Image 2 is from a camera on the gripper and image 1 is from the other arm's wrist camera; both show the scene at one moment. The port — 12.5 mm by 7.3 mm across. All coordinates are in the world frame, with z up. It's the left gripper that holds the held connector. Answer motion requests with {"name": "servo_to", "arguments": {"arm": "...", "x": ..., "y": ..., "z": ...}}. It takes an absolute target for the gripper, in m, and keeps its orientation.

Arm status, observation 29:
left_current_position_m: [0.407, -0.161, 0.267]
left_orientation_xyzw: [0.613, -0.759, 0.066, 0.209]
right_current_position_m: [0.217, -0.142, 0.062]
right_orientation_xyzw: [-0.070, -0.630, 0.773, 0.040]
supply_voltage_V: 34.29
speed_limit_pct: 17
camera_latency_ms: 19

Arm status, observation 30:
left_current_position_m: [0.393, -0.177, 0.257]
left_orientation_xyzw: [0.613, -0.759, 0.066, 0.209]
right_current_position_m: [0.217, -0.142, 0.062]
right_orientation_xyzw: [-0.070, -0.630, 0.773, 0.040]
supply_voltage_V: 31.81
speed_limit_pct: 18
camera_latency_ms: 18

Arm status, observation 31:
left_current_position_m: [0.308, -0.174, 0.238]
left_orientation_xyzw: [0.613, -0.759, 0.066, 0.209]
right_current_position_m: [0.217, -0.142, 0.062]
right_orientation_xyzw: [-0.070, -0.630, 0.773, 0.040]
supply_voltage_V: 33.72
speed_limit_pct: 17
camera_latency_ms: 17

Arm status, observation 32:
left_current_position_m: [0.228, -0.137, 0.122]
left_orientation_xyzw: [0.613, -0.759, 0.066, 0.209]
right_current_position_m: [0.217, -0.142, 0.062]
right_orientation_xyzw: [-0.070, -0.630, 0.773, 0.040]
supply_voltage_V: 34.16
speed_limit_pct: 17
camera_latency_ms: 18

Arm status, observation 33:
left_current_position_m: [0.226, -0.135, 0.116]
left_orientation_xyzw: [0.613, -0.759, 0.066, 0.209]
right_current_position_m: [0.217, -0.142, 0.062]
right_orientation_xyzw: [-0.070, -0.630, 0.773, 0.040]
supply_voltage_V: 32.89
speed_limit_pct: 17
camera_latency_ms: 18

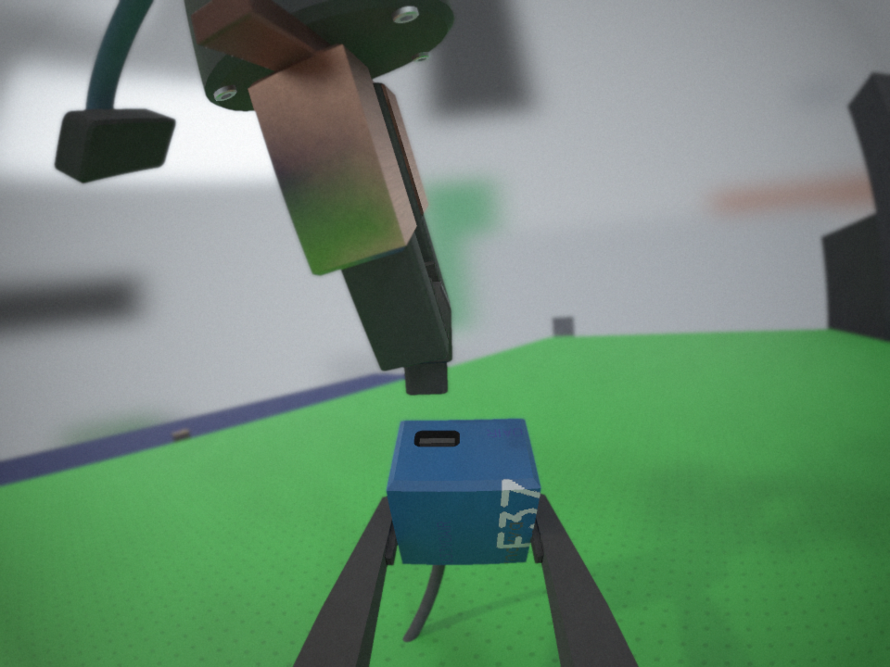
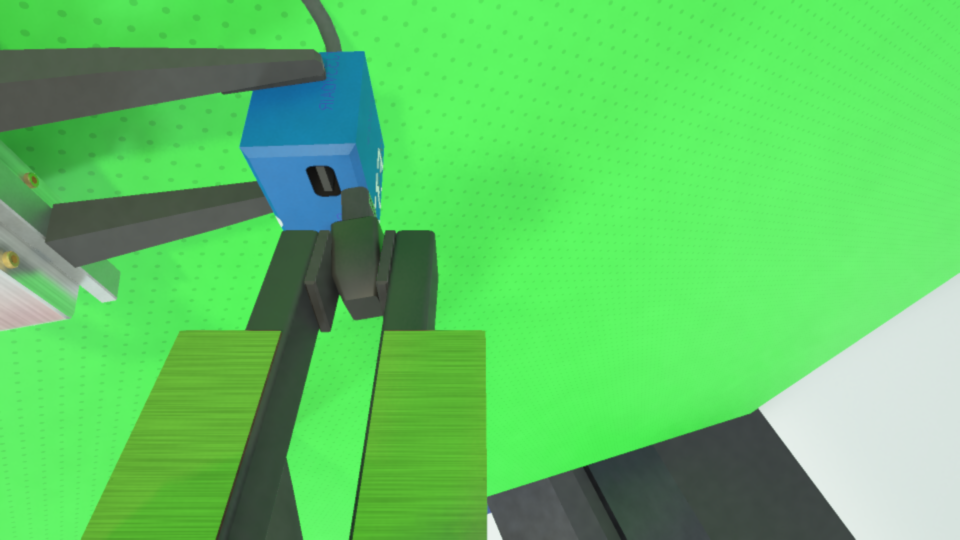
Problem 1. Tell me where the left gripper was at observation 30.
[0.393, -0.177, 0.257]

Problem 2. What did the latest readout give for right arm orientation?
[-0.070, -0.630, 0.773, 0.040]
